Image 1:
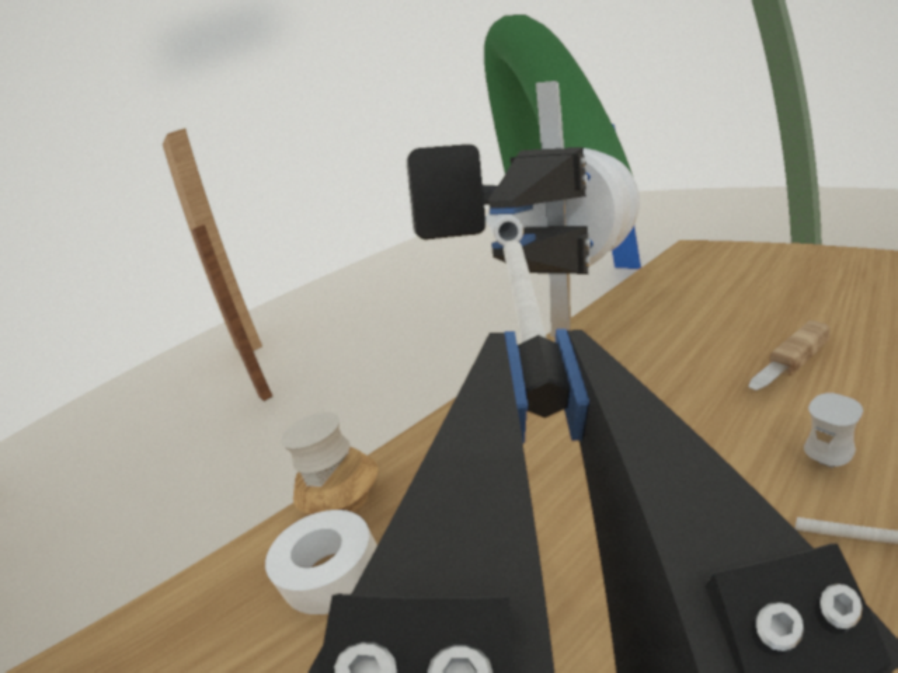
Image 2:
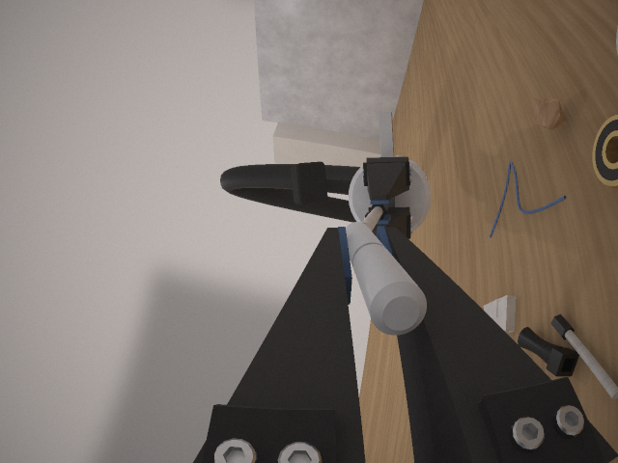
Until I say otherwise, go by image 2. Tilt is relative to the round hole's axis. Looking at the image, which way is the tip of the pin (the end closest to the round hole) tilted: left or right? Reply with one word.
left

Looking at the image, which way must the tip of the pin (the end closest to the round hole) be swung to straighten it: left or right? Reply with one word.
right

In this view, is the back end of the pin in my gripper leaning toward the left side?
No

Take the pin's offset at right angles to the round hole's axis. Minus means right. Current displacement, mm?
-4.3 mm

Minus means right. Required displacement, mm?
4.3 mm
